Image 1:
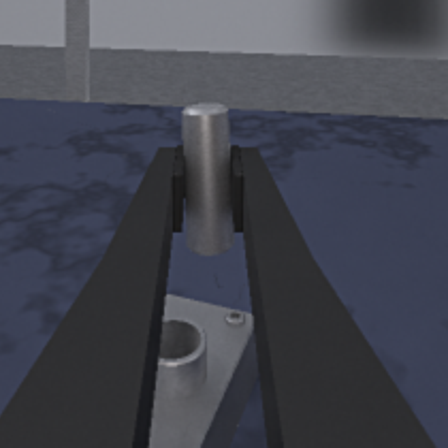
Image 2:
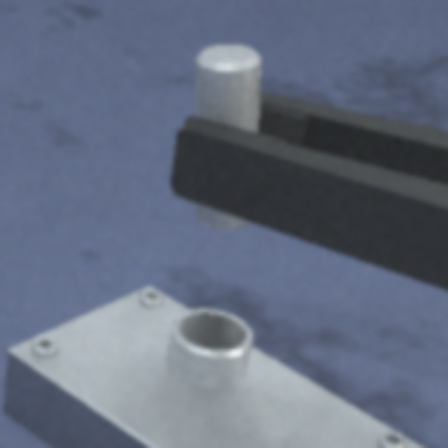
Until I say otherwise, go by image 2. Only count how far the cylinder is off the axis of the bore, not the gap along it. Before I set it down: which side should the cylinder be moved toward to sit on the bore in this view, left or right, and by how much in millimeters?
Right, 1.5 millimeters

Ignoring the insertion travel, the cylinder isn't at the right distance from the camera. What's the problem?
It's too far from the camera.

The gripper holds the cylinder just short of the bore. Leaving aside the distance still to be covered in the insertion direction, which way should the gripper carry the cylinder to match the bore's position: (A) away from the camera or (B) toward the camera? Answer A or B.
B

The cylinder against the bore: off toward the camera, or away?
away

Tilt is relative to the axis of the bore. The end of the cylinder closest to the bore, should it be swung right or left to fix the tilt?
It should be swung left.
